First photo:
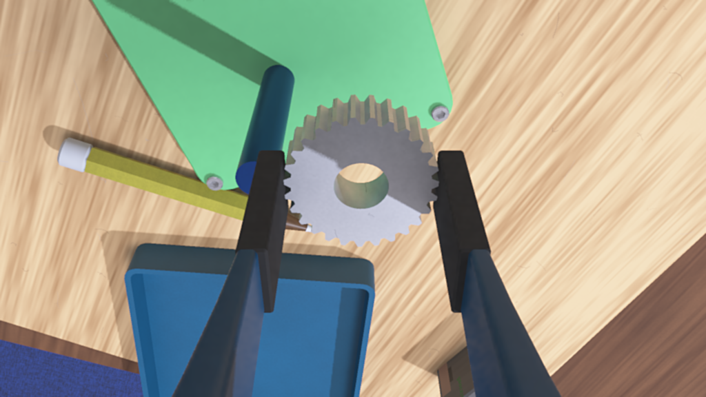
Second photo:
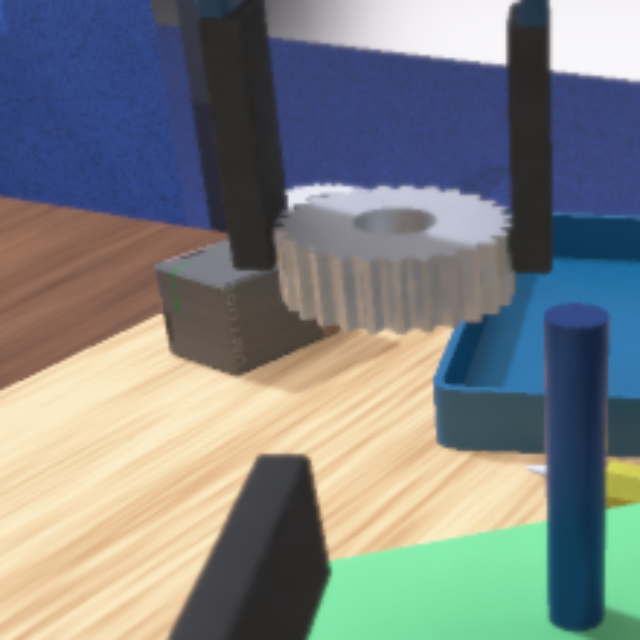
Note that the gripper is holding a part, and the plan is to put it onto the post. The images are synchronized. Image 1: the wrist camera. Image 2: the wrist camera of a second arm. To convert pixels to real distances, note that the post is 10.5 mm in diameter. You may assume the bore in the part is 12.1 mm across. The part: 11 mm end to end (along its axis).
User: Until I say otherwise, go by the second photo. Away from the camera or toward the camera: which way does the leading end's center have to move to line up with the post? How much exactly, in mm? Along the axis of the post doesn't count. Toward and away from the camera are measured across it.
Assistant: 8.8 mm away
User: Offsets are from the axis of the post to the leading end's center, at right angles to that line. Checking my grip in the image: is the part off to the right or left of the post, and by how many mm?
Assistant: Left, 26.9 mm
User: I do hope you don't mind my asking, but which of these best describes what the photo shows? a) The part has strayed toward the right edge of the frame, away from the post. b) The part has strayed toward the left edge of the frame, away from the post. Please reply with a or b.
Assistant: b
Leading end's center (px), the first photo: [360, 161]
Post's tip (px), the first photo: [256, 179]
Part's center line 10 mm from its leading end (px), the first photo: [361, 185]
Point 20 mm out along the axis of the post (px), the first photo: [244, 228]
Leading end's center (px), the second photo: [400, 289]
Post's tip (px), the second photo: [576, 315]
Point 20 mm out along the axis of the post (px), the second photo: [576, 191]
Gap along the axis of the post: 8.0 mm
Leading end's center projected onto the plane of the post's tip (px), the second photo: [404, 339]
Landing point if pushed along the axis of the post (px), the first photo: [360, 143]
